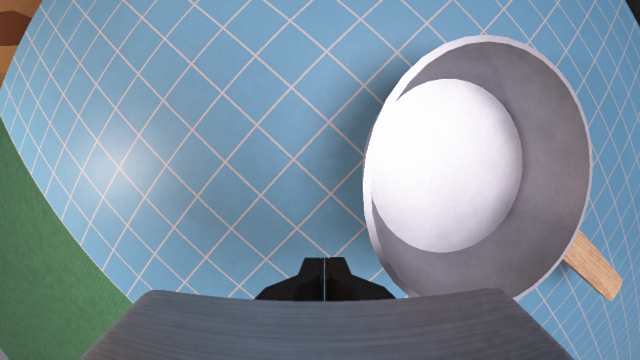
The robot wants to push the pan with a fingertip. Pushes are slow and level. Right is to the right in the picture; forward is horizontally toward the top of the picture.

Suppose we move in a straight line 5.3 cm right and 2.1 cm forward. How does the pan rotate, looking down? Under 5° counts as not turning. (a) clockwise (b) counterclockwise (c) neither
c

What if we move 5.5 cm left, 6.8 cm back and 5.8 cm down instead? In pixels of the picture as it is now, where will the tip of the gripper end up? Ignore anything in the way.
(253, 312)

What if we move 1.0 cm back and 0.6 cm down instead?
(324, 284)

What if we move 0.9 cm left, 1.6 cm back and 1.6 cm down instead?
(308, 284)

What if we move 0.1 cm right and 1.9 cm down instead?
(325, 257)
